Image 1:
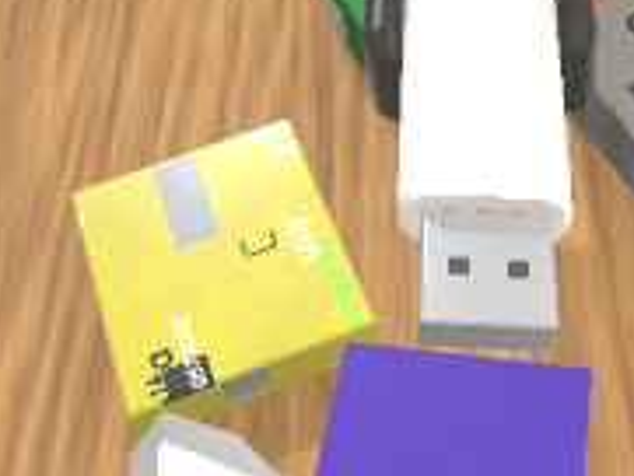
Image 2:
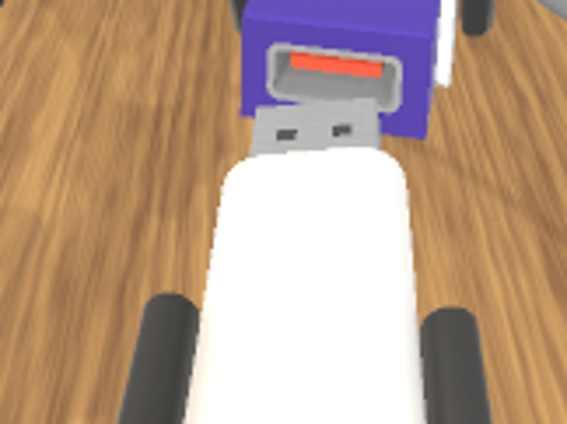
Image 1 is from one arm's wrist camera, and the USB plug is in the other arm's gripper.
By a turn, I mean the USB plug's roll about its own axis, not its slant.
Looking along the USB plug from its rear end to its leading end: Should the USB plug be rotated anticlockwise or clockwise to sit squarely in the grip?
clockwise

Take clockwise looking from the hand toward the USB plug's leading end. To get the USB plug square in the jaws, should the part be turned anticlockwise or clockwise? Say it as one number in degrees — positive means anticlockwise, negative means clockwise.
-9
